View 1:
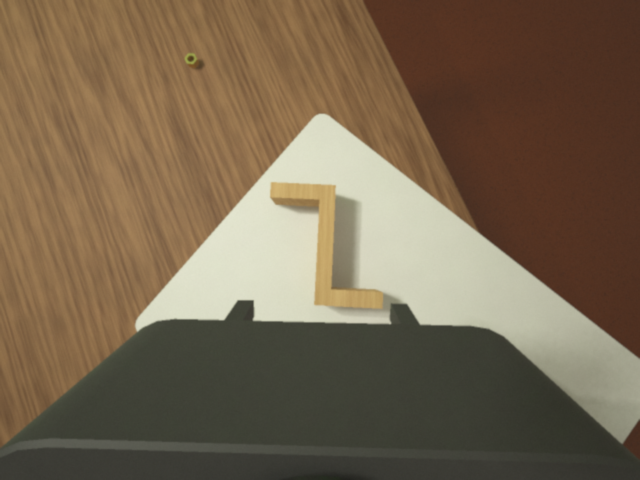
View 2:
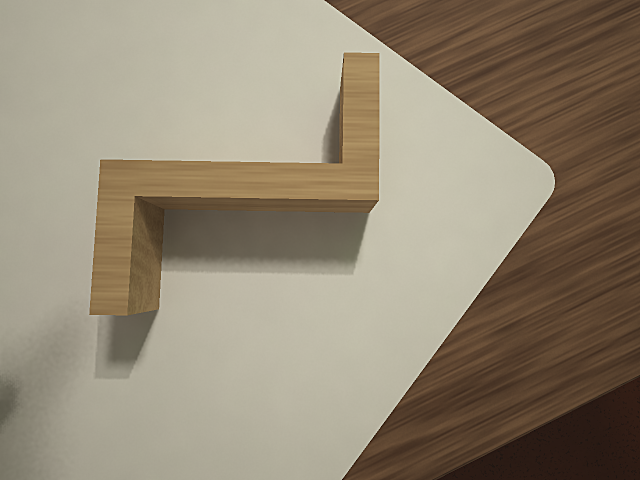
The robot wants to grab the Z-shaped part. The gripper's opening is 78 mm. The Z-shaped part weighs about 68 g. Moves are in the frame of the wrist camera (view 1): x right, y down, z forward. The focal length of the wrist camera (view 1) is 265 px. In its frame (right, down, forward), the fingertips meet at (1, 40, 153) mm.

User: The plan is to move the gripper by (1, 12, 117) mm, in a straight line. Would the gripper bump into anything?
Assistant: Yes

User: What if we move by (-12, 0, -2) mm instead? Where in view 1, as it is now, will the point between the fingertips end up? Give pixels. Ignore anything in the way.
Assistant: (300, 309)

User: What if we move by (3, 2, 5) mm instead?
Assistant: (326, 310)

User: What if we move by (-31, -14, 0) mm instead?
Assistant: (268, 285)

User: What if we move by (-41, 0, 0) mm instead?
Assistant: (251, 309)
